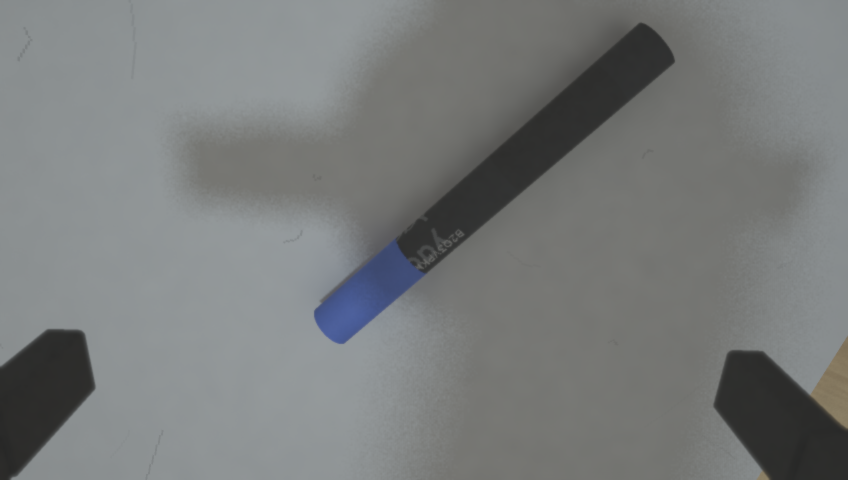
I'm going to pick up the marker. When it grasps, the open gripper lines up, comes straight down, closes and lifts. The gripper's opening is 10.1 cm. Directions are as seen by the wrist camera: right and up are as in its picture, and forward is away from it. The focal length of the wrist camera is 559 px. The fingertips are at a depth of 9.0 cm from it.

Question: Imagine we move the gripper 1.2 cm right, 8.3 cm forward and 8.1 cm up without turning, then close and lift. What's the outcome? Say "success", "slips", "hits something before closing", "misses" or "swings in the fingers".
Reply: hits something before closing

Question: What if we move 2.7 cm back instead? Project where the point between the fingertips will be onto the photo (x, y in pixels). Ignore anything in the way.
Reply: (402, 424)

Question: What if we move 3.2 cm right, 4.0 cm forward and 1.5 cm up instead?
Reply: (549, 263)

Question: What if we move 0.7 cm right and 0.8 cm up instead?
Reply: (449, 319)

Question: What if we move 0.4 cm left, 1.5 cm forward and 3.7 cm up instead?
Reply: (387, 154)

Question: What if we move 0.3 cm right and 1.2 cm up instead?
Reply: (427, 293)
